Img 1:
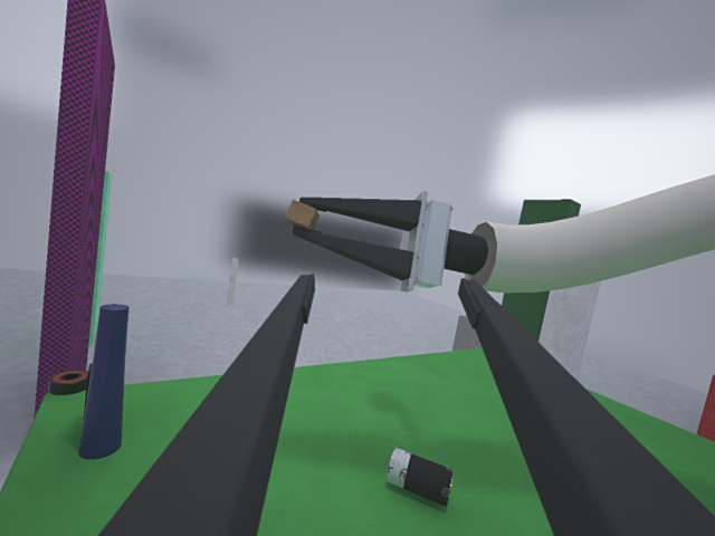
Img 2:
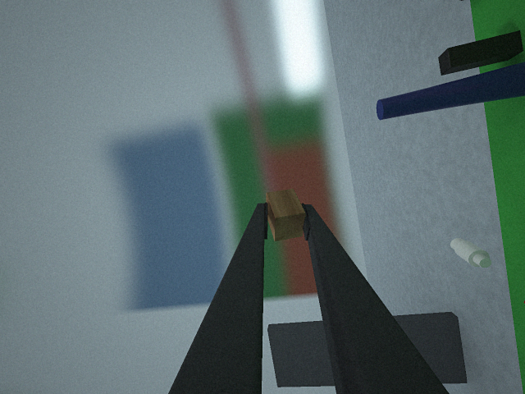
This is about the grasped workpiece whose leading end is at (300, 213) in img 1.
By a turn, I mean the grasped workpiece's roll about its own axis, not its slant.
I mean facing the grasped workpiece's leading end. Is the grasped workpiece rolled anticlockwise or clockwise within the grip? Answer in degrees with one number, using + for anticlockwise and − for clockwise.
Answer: -14

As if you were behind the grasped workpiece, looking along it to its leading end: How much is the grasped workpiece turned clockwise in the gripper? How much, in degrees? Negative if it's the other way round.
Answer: -14

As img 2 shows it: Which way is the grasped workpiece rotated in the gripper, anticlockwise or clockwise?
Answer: Anticlockwise
